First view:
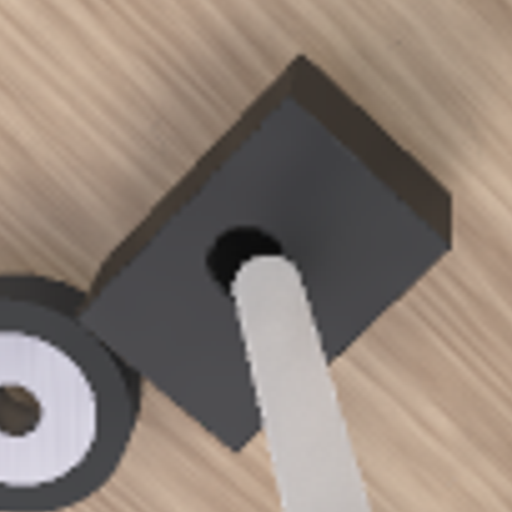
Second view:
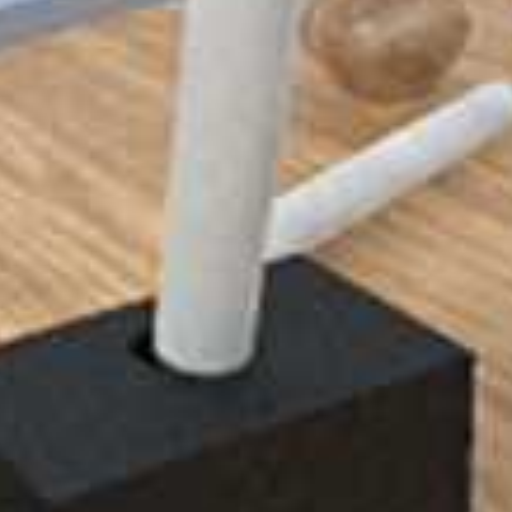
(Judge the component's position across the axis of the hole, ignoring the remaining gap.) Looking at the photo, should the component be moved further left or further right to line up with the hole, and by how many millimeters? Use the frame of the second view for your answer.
Further left, 2.0 mm
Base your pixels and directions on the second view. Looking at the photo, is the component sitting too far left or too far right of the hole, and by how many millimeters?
Too far right, 2.0 mm
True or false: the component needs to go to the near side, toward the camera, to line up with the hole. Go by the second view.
False
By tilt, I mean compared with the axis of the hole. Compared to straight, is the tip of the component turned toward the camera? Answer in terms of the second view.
No
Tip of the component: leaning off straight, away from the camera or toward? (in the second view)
Away
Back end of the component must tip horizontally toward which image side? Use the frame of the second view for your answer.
Left
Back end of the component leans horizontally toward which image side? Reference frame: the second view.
Right
